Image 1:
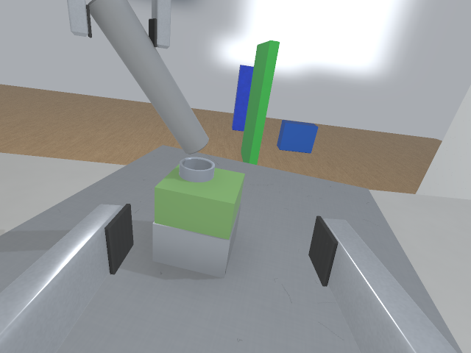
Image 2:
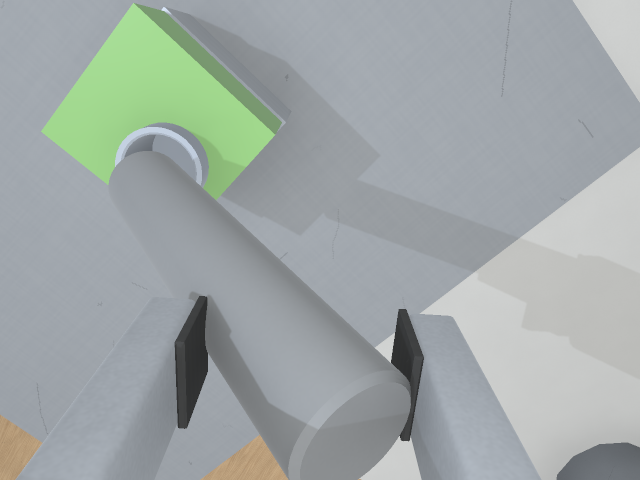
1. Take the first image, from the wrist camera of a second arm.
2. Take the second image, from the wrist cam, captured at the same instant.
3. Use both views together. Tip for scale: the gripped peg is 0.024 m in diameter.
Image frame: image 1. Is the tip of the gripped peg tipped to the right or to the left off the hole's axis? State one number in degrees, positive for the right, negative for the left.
33
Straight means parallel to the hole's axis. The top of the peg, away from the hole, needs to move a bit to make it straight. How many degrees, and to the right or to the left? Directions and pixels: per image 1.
33° to the right
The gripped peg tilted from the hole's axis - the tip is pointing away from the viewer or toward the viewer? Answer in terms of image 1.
Away
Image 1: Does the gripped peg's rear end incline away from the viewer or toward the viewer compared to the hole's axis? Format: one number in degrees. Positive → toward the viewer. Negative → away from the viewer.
10
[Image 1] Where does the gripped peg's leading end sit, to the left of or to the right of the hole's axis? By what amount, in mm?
Left, 1 mm
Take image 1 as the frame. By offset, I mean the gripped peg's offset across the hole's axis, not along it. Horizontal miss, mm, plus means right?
-1 mm
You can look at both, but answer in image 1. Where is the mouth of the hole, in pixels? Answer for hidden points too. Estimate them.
(197, 163)
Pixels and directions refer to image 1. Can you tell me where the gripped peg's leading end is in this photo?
(197, 146)
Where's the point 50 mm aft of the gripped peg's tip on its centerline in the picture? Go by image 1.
(164, 94)
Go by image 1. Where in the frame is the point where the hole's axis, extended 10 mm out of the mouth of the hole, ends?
(198, 153)
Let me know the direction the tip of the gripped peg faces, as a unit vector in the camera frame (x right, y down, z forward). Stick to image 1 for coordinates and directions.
[0.42, 0.72, 0.55]
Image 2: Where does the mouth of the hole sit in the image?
(158, 170)
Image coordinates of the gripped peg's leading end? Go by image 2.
(146, 184)
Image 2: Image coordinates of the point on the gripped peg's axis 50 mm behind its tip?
(202, 251)
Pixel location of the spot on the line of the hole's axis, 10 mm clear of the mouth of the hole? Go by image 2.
(149, 177)
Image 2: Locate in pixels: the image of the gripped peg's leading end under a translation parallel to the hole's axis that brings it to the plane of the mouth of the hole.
(161, 173)
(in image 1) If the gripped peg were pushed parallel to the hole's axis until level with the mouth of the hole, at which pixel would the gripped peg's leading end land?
(196, 163)
